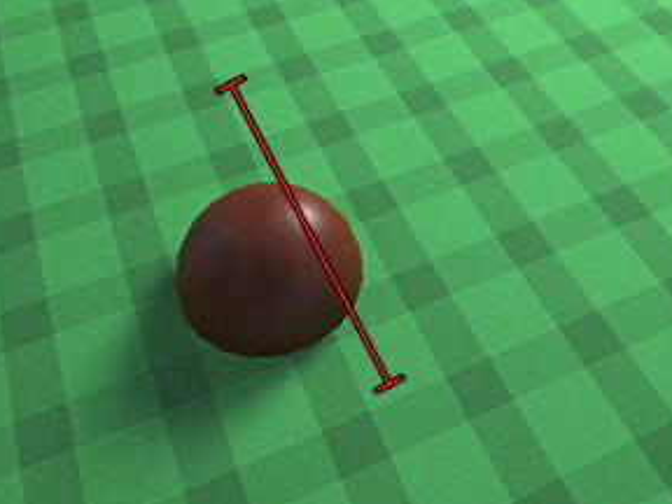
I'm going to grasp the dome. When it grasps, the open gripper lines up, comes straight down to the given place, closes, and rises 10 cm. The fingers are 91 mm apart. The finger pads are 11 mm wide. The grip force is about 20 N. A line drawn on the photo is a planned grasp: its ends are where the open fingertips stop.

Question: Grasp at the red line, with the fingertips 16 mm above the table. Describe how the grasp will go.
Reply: It slips out of the fingers as they lift.
